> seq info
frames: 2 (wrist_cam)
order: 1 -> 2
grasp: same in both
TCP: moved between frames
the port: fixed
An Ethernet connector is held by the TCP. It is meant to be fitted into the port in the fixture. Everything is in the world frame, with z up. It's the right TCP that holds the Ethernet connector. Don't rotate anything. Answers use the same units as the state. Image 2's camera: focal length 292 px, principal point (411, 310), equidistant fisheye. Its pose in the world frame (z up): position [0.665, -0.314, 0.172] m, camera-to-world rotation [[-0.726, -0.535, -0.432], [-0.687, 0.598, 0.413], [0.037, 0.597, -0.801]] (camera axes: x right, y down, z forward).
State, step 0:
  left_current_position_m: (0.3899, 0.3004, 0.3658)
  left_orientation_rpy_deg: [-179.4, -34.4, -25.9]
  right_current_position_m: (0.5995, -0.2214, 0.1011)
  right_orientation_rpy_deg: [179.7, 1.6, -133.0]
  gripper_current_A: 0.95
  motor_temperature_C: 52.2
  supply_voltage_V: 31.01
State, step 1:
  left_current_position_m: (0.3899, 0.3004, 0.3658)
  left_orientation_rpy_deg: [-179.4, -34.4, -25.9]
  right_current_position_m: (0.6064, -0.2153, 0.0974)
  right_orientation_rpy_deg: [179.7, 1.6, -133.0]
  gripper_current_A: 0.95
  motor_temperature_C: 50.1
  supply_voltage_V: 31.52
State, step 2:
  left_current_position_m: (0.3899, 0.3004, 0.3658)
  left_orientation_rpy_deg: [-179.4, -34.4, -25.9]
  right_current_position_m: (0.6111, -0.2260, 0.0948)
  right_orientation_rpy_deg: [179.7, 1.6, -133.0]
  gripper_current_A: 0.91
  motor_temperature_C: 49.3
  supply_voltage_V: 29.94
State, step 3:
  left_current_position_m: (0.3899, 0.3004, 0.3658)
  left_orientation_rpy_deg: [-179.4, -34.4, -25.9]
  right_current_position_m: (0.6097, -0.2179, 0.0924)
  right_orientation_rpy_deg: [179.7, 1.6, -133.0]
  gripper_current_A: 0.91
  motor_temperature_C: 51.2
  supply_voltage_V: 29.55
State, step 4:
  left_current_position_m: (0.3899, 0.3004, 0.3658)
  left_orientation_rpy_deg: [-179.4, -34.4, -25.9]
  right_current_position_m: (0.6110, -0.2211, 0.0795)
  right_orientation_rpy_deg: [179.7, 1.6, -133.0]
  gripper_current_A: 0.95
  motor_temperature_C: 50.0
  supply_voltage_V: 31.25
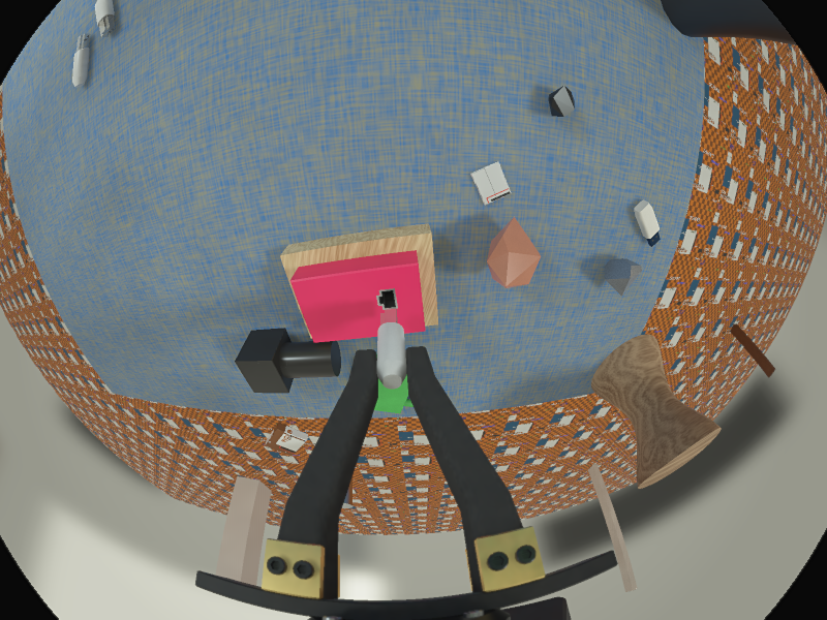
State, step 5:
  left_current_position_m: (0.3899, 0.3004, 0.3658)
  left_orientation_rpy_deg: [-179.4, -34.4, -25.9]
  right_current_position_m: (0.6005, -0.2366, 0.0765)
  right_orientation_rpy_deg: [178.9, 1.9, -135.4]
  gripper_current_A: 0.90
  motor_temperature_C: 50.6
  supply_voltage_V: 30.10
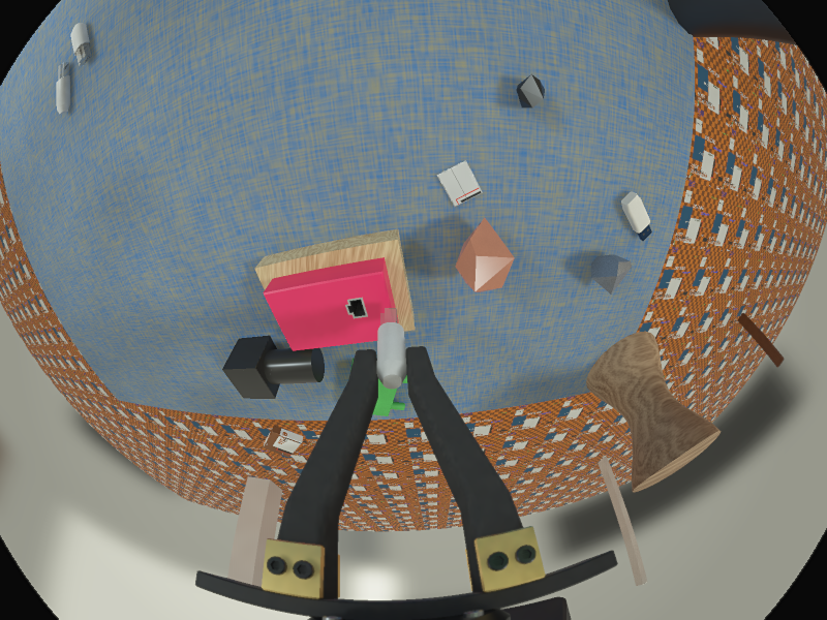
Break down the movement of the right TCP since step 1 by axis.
(-0.0059, -0.0213, -0.0209)
